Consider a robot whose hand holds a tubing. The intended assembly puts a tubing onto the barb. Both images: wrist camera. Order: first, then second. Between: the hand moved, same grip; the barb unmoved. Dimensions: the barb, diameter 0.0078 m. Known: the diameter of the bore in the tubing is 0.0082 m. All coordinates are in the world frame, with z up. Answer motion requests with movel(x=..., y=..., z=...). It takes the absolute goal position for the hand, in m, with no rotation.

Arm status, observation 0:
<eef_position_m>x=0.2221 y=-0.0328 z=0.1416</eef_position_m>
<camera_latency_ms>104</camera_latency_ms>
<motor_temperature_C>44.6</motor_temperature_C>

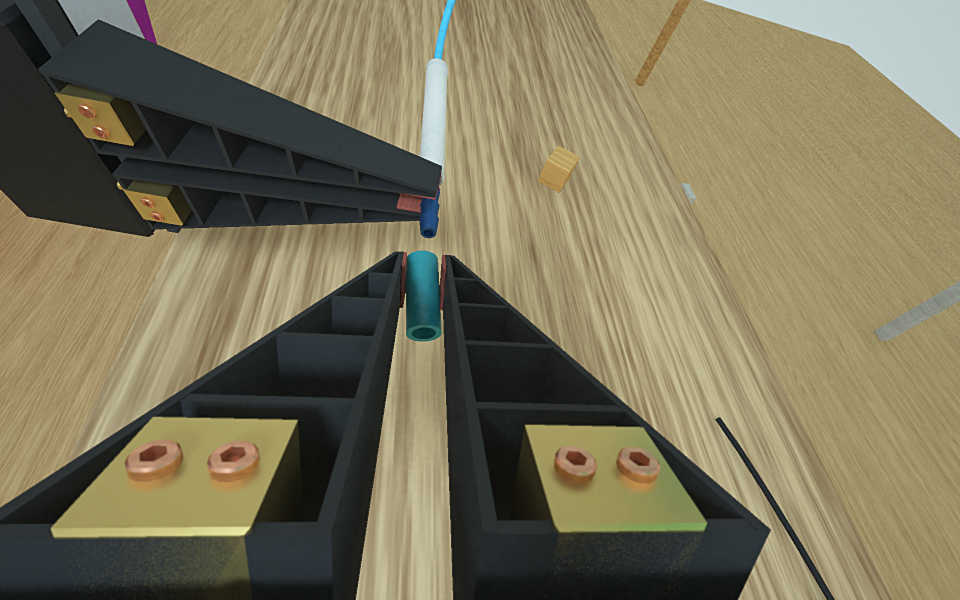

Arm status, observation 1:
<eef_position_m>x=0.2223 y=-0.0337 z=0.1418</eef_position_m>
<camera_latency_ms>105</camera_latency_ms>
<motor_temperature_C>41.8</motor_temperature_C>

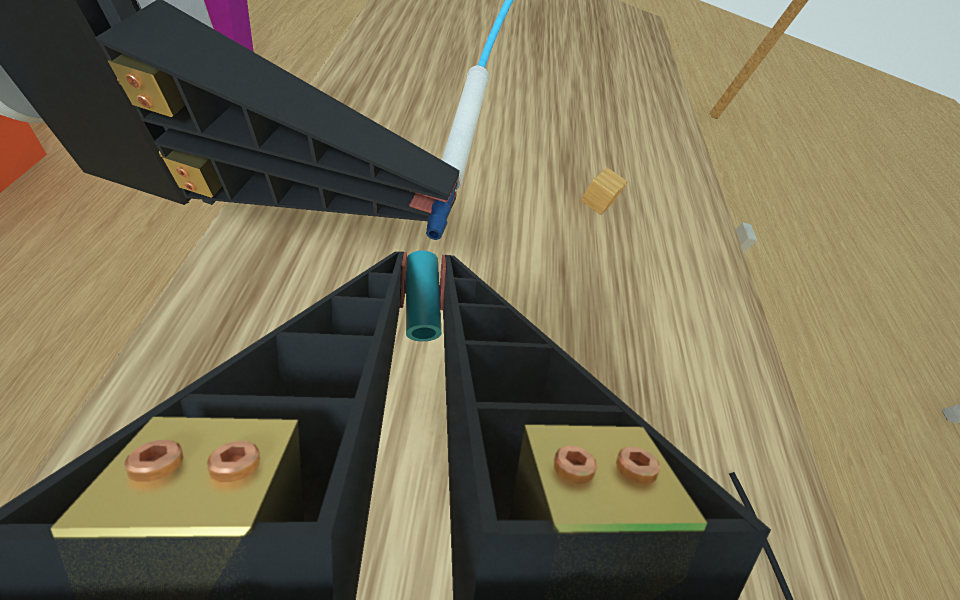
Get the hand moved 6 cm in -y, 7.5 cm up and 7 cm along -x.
movel(x=0.1523, y=-0.0937, z=0.2168)
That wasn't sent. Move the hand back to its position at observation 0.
movel(x=0.2221, y=-0.0328, z=0.1416)
